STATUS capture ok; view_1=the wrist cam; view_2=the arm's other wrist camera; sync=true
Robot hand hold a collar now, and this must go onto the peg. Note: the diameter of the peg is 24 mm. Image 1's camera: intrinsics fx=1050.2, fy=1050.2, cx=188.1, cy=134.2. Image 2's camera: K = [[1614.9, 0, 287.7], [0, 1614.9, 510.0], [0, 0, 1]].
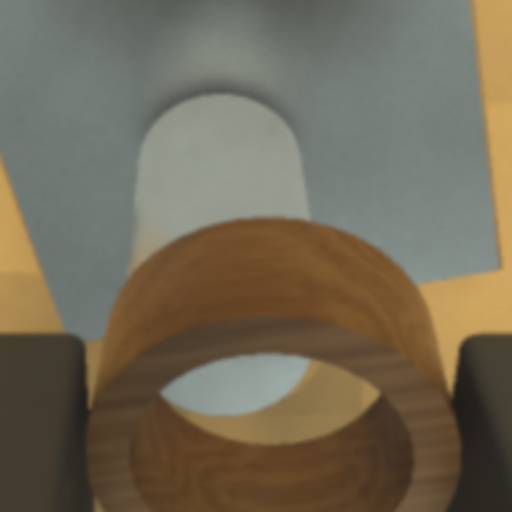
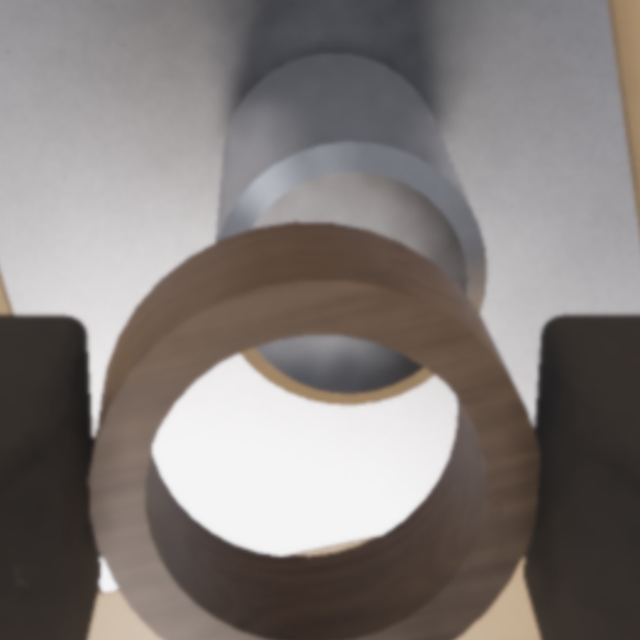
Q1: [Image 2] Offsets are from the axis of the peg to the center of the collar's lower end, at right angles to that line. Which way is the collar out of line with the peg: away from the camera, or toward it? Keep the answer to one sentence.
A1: It is out of line away from the camera.
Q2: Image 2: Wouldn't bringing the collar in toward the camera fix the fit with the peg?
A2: Yes
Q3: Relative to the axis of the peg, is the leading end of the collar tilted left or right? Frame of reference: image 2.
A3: left
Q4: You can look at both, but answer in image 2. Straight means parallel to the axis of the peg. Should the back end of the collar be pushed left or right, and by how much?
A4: Left, 2°
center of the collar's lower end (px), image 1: (268, 352)
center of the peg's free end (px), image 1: (223, 349)
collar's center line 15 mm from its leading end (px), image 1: (270, 463)
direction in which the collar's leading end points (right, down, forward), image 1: [0.06, -0.48, 0.87]
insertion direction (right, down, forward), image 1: [0.01, -0.48, 0.88]
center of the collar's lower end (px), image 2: (303, 418)
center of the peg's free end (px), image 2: (351, 286)
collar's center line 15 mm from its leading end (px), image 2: (316, 496)
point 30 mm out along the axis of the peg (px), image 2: (372, 424)
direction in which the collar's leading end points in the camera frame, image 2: [-0.06, -0.44, 0.90]
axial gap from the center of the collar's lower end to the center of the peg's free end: 10.0 mm
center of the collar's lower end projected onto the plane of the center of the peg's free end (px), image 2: (300, 374)
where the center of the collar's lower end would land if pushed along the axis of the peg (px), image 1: (264, 293)
